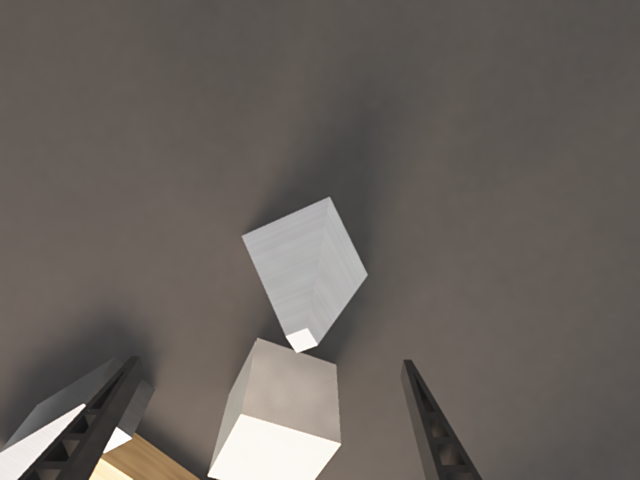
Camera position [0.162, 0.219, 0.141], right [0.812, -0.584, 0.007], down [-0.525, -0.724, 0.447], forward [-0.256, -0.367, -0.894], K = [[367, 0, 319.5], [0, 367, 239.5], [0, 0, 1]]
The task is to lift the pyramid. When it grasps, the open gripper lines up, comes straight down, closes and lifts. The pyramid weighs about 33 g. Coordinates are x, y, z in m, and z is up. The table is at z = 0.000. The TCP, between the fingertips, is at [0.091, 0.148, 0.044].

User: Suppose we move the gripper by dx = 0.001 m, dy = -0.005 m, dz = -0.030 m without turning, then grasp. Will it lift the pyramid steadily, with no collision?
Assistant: No.
